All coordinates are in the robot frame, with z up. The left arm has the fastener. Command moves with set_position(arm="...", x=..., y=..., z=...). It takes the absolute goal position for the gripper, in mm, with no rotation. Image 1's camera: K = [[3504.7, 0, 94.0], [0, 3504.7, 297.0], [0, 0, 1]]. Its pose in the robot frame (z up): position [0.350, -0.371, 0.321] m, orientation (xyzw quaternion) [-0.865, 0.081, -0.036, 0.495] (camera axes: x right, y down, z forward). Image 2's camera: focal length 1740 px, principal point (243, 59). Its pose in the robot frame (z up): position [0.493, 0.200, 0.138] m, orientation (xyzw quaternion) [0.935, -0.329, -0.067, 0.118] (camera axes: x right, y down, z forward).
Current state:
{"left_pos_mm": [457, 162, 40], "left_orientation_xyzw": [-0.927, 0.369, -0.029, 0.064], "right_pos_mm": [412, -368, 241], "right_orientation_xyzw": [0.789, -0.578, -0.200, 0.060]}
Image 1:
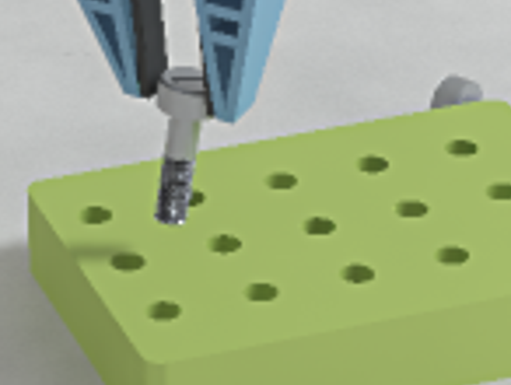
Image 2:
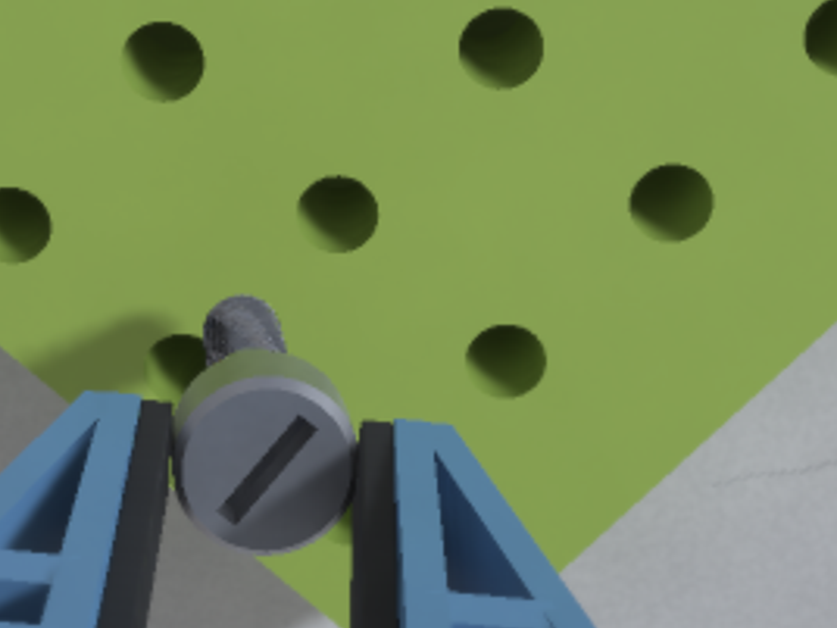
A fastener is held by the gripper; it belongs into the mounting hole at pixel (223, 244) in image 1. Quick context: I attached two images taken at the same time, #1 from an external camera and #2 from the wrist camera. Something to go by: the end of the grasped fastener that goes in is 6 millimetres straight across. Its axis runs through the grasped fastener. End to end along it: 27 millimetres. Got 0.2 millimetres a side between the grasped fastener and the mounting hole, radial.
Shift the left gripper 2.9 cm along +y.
set_position(arm="left", x=457, y=191, z=40)
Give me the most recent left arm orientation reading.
[-0.927, 0.369, -0.029, 0.064]
